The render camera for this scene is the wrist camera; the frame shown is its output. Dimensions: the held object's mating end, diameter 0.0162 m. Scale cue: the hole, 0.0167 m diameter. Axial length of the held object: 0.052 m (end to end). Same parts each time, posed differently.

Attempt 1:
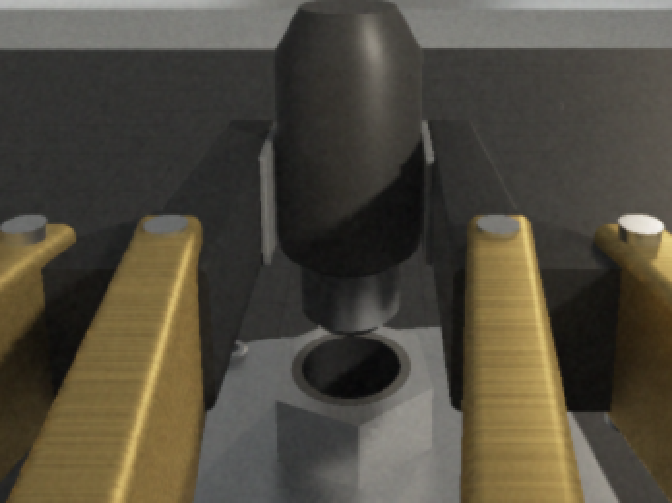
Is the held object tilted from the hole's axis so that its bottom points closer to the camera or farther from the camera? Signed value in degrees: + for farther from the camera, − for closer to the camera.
-0.3

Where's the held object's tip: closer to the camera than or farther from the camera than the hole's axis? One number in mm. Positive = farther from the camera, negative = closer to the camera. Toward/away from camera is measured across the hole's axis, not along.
0.0

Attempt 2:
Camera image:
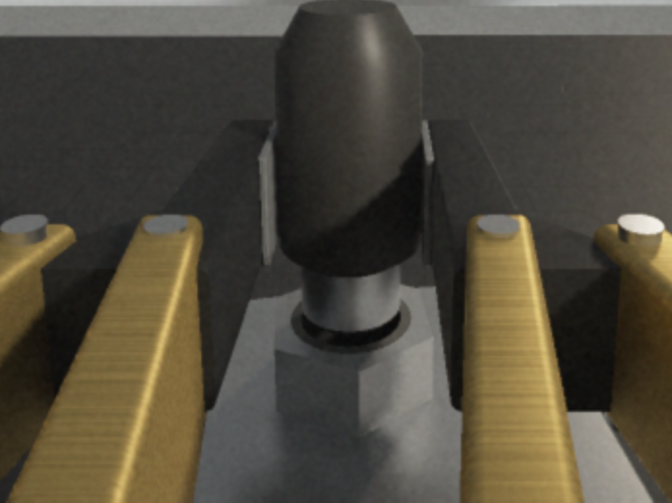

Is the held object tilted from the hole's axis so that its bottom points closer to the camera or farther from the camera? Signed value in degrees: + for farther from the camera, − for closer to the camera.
0.0

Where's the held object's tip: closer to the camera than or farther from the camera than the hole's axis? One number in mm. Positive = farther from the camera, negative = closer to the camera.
0.0

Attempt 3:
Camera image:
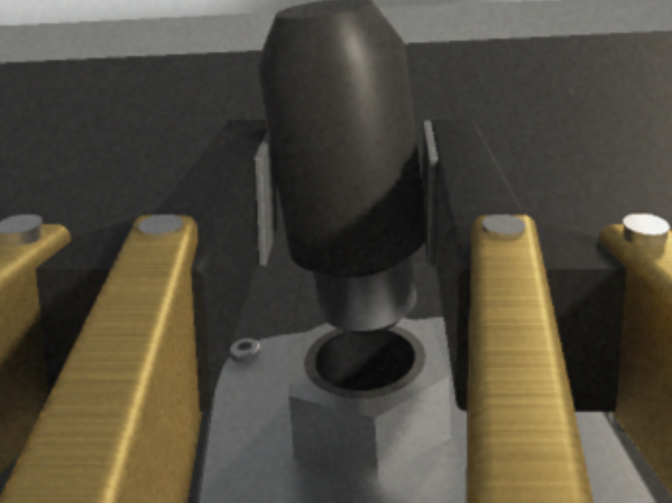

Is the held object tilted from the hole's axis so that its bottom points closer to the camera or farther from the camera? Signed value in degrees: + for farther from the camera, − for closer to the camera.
-0.3

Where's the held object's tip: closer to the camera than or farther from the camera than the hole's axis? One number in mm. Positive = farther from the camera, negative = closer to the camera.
+2.3

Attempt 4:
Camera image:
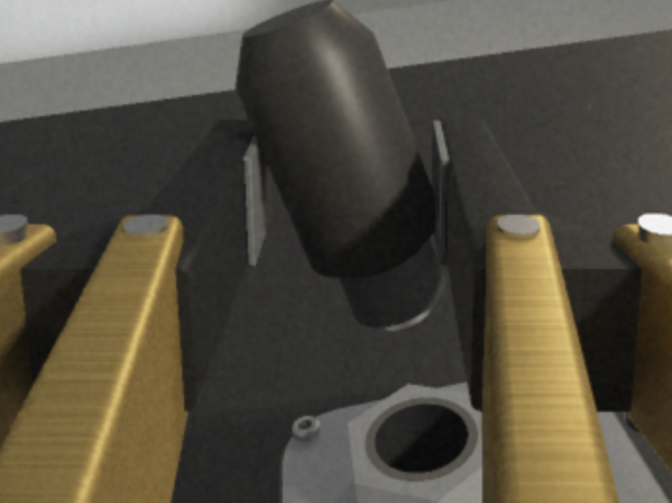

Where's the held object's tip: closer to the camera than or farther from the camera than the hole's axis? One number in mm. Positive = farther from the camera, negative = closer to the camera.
-2.1

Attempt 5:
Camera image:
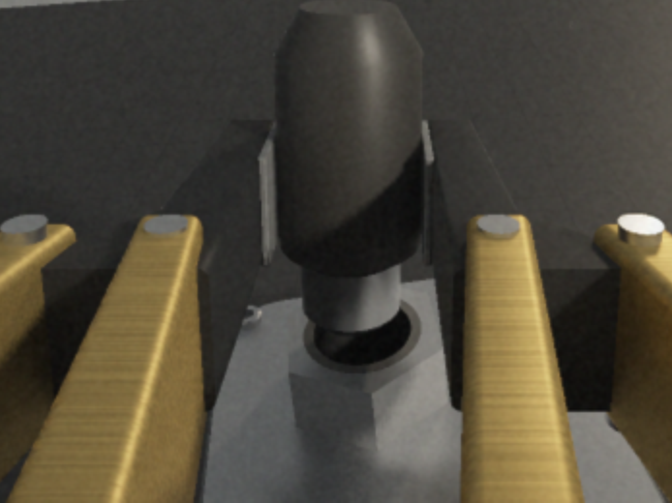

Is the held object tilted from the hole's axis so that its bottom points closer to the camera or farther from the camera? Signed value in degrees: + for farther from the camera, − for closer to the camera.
-5.5

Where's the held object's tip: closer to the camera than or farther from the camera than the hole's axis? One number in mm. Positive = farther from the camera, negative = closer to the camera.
-0.6

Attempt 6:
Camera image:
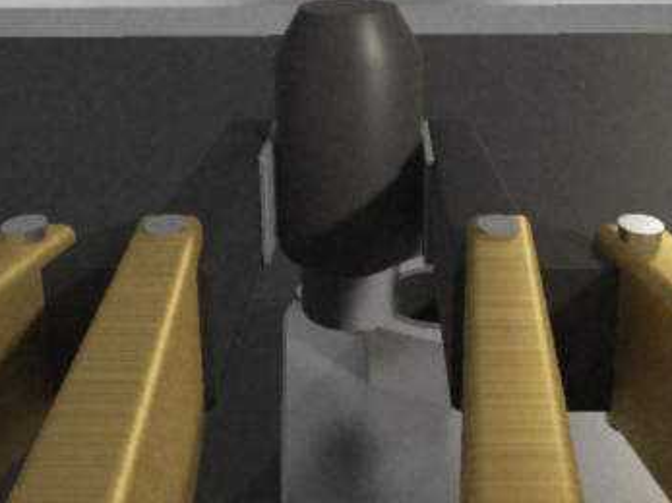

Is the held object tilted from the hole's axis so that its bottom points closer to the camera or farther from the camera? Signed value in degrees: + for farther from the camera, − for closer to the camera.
0.0

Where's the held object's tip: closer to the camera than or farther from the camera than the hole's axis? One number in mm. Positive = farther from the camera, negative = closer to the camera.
-8.2
